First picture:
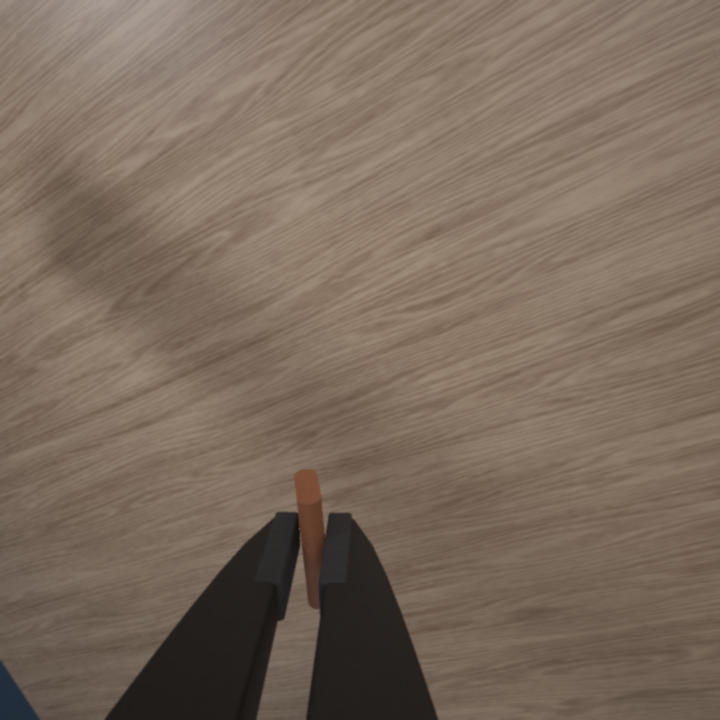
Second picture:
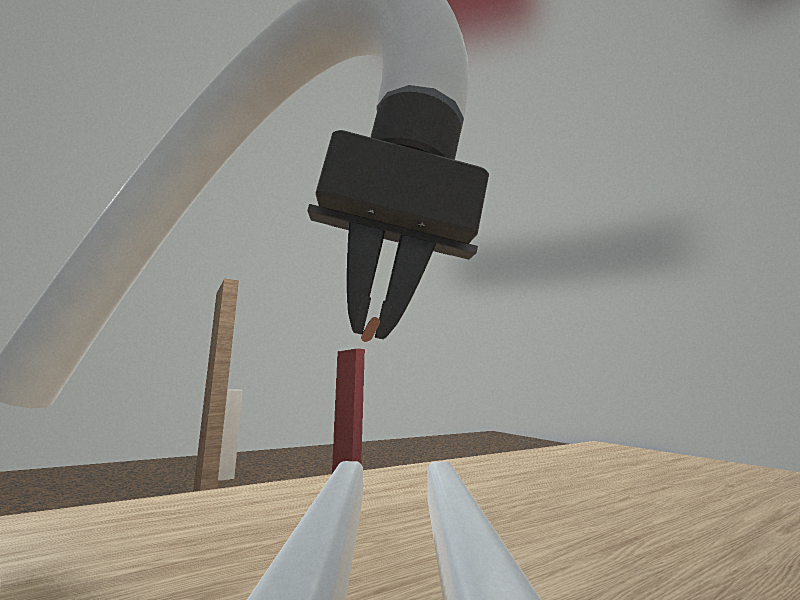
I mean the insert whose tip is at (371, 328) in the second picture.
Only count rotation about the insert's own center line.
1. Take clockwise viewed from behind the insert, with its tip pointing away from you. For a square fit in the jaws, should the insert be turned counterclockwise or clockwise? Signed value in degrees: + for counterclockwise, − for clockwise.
-13
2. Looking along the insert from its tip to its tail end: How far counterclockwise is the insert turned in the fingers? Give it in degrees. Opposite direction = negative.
-13
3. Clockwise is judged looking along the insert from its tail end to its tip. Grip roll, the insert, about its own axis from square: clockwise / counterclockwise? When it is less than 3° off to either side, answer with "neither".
counterclockwise
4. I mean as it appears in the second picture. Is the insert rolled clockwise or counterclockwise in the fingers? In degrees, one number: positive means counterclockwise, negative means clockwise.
-13
